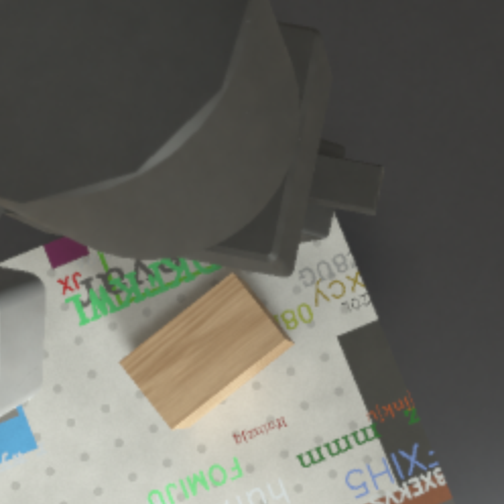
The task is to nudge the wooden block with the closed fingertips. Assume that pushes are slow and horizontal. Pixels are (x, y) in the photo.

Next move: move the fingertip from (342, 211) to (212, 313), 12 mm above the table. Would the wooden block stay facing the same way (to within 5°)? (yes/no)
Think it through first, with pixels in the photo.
In the photo, it goes mostly left.
The center of mass is at (210, 352).
The push's line passes above the center of mass.
Pushing left, above the center of mass, turns it counterclockwise.
Answer: no
